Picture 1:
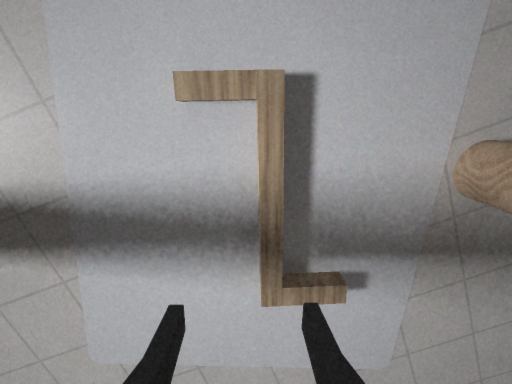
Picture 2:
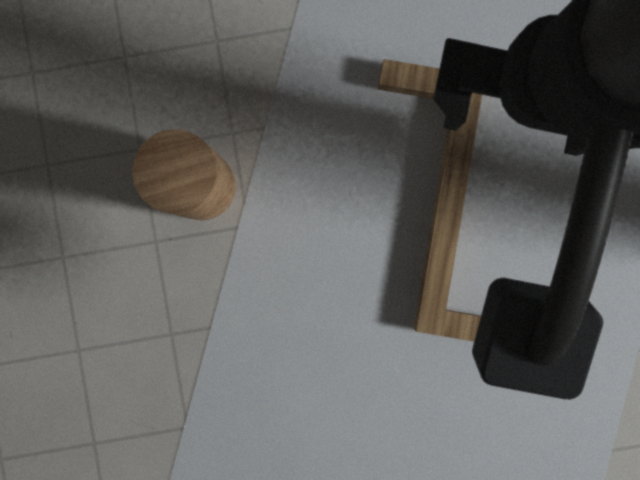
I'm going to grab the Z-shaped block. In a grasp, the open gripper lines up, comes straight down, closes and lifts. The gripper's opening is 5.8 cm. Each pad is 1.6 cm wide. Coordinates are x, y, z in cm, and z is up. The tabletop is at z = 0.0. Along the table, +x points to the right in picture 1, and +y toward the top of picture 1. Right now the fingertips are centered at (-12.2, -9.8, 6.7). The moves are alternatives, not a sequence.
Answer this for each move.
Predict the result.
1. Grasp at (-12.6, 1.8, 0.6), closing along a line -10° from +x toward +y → A finger hits the Z-shaped block on the way in.
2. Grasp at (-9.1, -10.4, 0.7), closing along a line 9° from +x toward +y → It's held firmly, and lifts cleanly.
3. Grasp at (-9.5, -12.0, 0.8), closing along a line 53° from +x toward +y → It's held firmly, and lifts cleanly.
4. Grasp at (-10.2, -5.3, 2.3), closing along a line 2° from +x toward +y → The fingers miss it, and close on air.
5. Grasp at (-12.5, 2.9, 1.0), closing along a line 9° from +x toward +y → A finger hits the Z-shaped block on the way in.
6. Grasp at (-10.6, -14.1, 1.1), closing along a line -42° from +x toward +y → A finger catches its edge, and pushes it aside.
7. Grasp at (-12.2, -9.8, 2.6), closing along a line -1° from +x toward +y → The fingers miss it, and close on air.
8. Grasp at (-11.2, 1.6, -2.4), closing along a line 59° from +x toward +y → A finger hits the table on the way in.
